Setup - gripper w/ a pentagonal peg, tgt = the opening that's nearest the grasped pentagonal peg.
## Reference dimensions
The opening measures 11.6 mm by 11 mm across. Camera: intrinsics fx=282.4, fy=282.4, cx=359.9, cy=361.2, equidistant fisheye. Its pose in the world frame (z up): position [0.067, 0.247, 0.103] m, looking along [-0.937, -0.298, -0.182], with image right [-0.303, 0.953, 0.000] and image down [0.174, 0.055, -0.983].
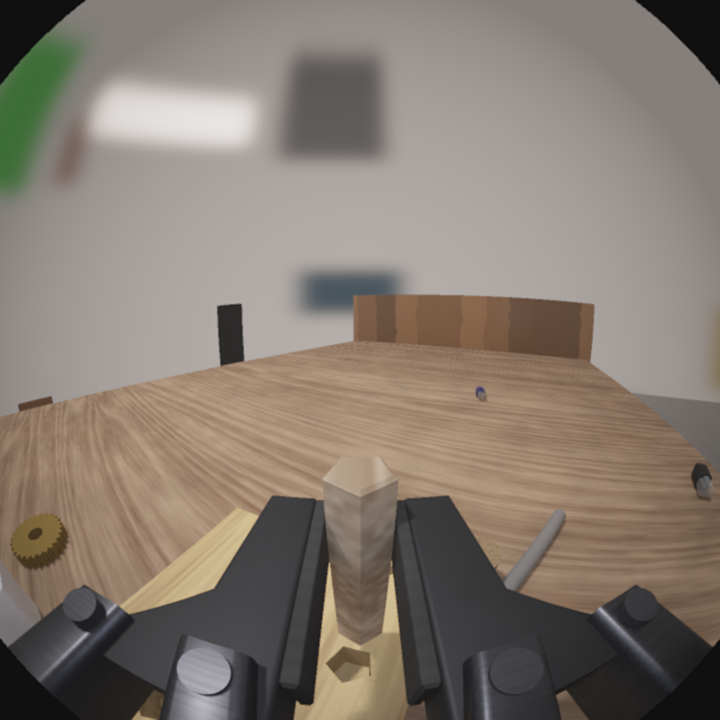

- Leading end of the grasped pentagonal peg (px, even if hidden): (360, 629)
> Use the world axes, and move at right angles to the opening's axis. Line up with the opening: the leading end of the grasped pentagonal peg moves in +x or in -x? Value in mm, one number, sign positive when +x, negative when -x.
+7
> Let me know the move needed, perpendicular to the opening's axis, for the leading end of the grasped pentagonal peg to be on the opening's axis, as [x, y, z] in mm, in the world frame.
[6.8, -0.4, 0.0]
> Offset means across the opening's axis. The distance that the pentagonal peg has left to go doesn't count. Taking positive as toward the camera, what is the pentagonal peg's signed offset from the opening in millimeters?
-6 mm
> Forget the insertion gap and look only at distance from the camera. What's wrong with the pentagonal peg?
Too far from the camera.
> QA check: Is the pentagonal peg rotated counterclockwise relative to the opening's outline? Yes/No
Yes
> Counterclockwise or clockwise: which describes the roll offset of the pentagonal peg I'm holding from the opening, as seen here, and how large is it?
Counterclockwise, 18°.
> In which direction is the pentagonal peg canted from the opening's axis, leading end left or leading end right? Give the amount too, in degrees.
0°
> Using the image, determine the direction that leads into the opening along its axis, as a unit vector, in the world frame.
[0.00, 0.00, -1.00]
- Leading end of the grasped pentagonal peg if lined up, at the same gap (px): (349, 650)
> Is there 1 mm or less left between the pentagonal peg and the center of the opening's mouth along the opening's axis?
No
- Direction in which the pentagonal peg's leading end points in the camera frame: [0.00, 0.98, 0.18]
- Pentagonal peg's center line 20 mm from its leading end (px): (360, 587)
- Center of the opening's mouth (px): (350, 664)
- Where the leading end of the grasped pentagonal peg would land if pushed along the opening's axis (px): (360, 644)
